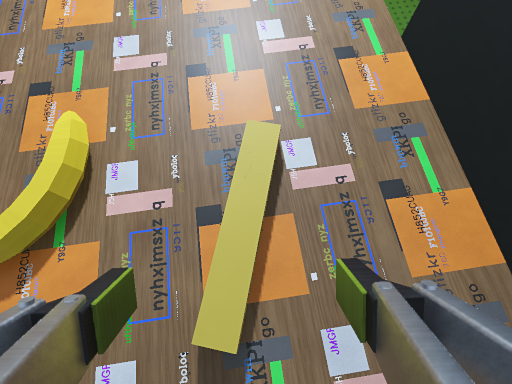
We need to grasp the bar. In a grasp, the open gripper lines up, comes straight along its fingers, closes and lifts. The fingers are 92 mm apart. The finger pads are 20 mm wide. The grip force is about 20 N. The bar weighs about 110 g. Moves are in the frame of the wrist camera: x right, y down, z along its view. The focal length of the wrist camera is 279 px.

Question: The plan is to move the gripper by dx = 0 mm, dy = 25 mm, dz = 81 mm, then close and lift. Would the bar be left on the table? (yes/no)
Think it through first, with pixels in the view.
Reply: Open fingertips: [182, 284] and [305, 279]
Their height above the table: 11 mm
Way in: clear.
The fingers overlap it by 20 mm from their tips.
Width at the pads: 34 mm
Once gripped, the pads press on it head-on.
Weight: about 110 g
Center of mass: [243, 222]
The pads can hold that.
Answer: no

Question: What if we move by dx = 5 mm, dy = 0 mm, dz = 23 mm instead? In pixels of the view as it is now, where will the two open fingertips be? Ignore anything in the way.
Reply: [163, 272] and [332, 265]

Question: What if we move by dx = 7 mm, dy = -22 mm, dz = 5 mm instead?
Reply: [154, 237] and [346, 229]
